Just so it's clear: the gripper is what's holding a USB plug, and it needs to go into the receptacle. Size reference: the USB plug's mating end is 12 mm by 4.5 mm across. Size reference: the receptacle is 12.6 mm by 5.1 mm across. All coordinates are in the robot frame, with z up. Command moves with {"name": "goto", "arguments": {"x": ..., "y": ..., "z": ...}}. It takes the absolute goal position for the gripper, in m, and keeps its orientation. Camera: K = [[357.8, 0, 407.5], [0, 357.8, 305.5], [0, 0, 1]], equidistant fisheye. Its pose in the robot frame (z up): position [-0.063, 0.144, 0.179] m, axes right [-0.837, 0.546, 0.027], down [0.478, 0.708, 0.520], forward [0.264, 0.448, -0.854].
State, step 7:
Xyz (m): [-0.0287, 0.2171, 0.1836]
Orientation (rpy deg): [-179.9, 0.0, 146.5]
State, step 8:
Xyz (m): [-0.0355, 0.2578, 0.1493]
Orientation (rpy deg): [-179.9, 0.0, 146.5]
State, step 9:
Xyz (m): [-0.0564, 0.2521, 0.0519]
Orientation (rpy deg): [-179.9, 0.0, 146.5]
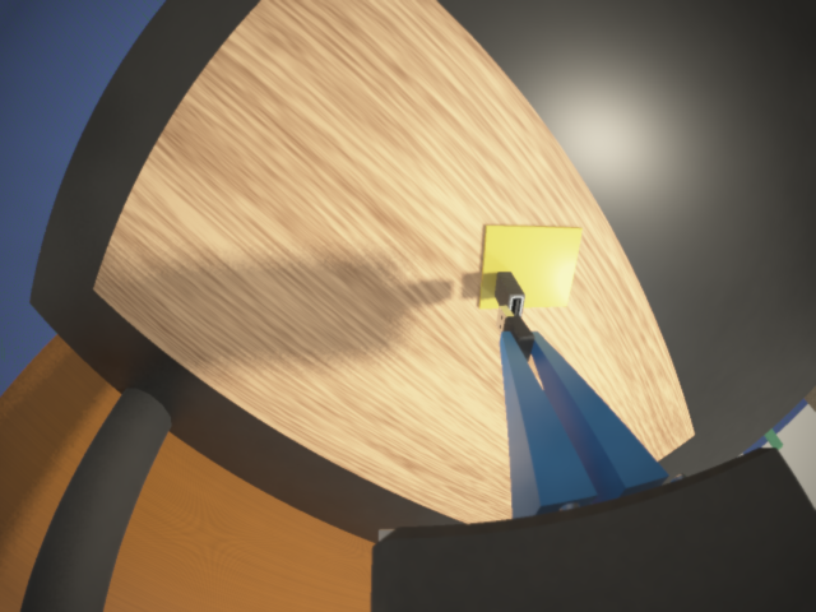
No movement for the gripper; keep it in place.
{"name": "goto", "arguments": {"x": -0.0564, "y": 0.2521, "z": 0.0519}}
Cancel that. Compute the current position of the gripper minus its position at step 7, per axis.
[-0.0277, 0.0350, -0.1317]
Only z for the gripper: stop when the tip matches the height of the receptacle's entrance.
{"name": "goto", "arguments": {"x": -0.0564, "y": 0.2521, "z": 0.0485}}
